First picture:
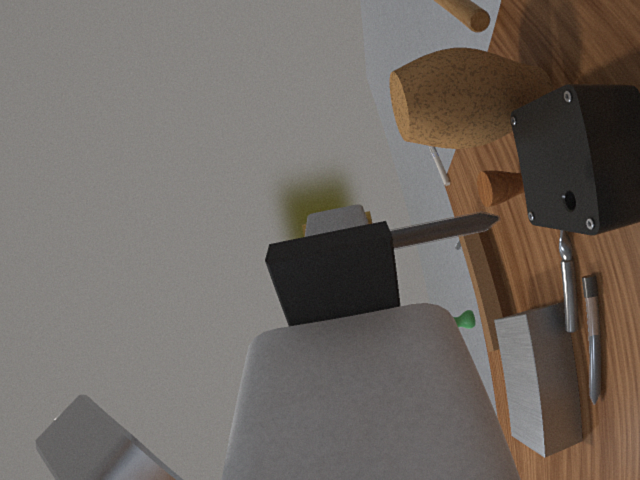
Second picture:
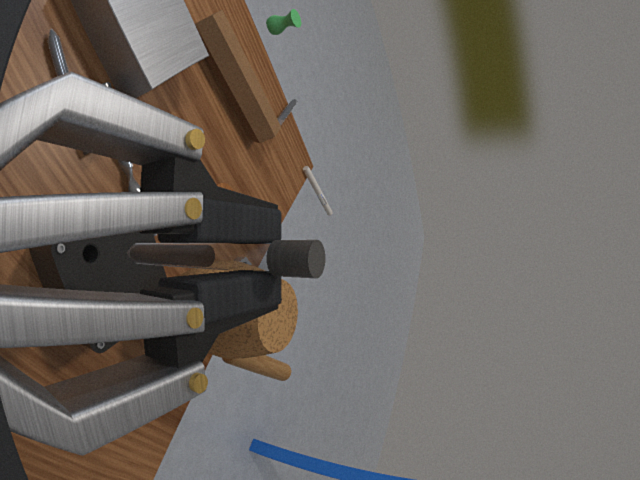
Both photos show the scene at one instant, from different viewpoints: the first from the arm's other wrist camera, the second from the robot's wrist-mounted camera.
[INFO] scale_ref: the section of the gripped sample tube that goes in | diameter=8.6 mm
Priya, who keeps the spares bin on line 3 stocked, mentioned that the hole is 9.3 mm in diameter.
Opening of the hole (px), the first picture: [569, 200]
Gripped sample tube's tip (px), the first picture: [499, 217]
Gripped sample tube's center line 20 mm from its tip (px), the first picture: [458, 226]
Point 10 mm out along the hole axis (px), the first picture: [553, 204]
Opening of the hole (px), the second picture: [91, 254]
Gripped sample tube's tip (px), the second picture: [128, 253]
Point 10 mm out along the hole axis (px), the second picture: [99, 254]
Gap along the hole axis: 40 mm
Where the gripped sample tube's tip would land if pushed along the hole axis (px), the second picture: [91, 251]
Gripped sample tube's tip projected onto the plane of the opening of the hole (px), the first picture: [568, 203]
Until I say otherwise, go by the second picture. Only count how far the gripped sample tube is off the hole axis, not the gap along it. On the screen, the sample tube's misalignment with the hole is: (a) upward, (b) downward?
(a) upward
